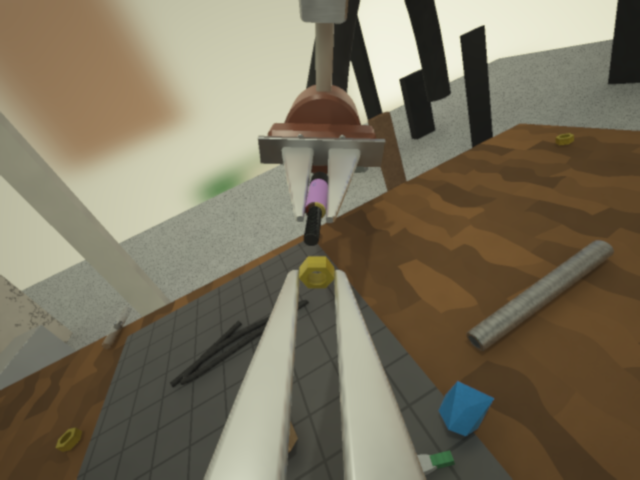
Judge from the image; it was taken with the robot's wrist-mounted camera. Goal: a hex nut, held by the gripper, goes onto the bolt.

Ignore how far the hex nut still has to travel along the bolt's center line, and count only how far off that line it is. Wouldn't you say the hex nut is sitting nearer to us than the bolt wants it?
Yes

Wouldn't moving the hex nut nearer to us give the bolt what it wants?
No

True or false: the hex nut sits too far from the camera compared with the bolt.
False

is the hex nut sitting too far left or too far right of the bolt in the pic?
too far right
